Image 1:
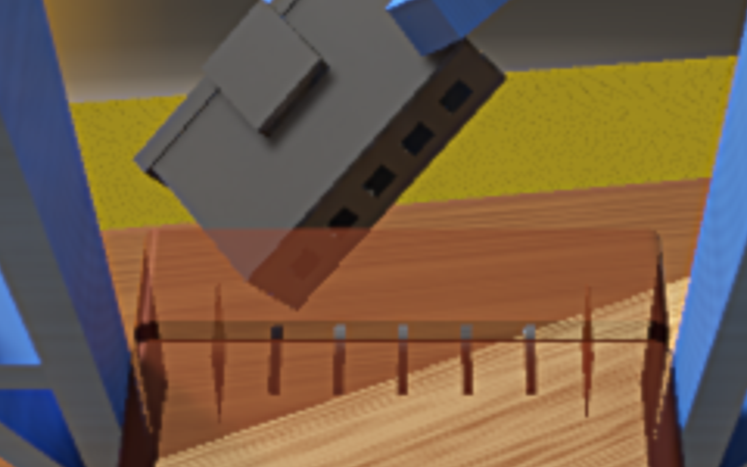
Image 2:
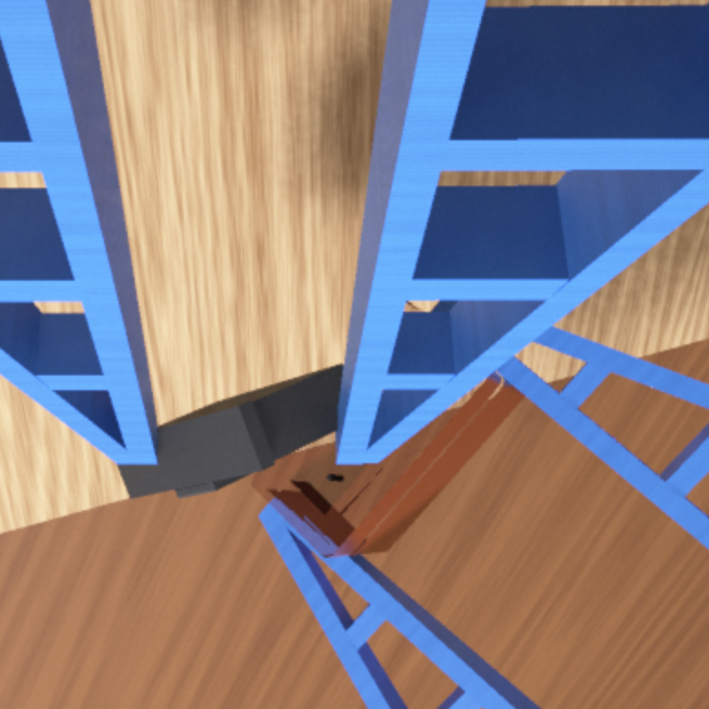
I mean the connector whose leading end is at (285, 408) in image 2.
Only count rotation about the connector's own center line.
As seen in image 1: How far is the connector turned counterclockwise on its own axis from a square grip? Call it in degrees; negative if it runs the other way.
-29
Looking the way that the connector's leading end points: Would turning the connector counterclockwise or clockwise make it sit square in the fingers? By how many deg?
Clockwise, 29 degrees
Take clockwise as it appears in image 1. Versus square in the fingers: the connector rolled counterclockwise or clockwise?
Clockwise
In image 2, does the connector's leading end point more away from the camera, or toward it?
Away
